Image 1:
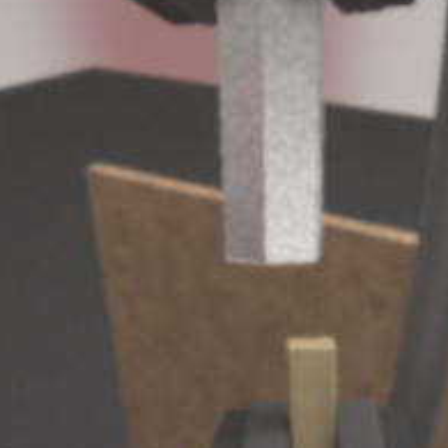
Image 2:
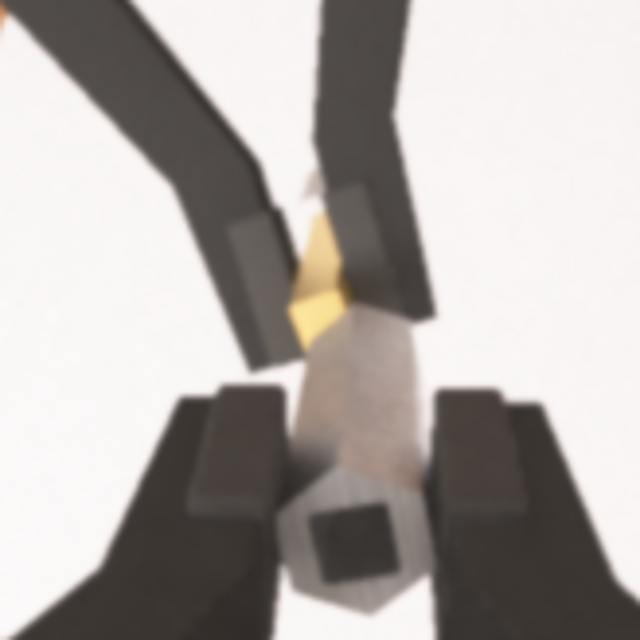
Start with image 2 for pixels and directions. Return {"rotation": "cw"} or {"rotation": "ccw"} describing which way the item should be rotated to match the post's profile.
{"rotation": "ccw"}
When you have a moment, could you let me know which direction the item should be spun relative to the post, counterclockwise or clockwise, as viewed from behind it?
Counterclockwise
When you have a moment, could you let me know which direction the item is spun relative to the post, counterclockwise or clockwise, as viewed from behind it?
Clockwise
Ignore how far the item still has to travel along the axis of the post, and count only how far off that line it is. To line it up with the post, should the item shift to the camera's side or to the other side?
the camera's side
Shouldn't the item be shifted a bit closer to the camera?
Yes
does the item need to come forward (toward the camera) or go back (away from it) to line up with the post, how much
forward, 0.9 mm
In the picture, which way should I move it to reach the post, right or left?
left
